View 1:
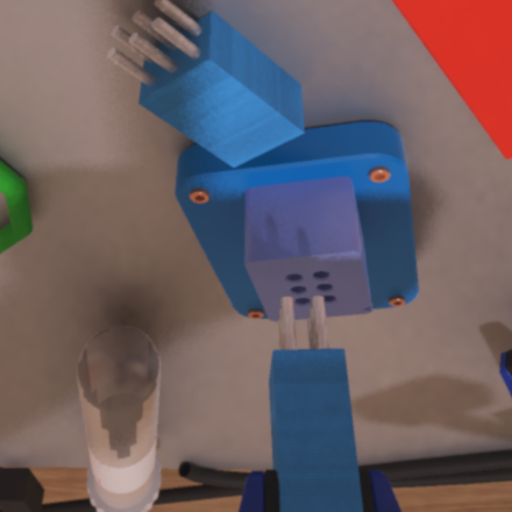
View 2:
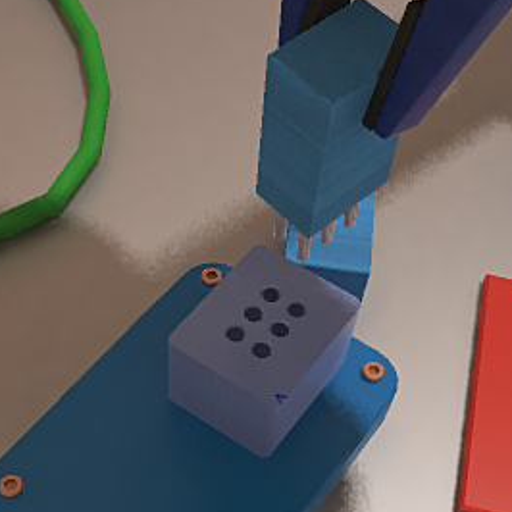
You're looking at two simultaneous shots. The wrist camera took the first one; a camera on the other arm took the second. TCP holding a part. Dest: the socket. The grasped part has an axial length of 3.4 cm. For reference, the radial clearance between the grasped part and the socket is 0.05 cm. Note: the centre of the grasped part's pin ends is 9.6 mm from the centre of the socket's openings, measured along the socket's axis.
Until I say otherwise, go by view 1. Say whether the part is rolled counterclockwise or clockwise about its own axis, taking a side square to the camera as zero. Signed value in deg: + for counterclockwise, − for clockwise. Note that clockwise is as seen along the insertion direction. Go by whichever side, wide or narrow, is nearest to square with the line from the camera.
-6

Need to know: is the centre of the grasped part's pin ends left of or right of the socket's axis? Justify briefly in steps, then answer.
Tip at [300, 309], socket at [311, 289]
Gap along the axis ≈ 9.6 mm
Pushed straight in, it lands at [297, 258]
Its miss has a component of 12.4 px left
Scale that way ≈ 5.39 px/mm
Offset = 12.4 / 5.39 = 2.3 mm
Answer: left

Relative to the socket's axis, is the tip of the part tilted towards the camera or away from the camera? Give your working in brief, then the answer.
If it were straight, the part would be seen about 66° from end-on
It's seen about 70° from end-on
Its back end leans 70 - 66 = 4° away from the camera, so its tip points towards the camera
Answer: towards

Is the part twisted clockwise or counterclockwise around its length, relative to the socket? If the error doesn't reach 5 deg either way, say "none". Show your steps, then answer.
Across its tip, its midline runs from [281, 309] to [319, 309]
Matched to the socket, that would run from [281, 311] to [319, 307]
So it's rolled about 13° clockwise
Answer: clockwise

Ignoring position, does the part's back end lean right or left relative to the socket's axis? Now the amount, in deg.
right, 1 deg

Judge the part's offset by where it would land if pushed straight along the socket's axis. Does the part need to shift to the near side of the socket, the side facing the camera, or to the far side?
far

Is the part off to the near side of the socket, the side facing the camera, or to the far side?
near

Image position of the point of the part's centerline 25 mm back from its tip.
[313, 475]

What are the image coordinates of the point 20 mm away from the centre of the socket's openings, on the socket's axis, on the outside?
[319, 397]

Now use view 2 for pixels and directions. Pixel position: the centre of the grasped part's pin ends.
[314, 229]

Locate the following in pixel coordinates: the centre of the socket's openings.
[266, 320]

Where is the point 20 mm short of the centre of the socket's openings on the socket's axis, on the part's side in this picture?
[281, 231]

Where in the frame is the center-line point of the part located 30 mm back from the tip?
[342, 72]

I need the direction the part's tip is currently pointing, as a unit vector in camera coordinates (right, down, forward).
[-0.01, 0.42, 0.91]

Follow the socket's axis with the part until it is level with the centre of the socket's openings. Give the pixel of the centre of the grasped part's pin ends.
[305, 270]
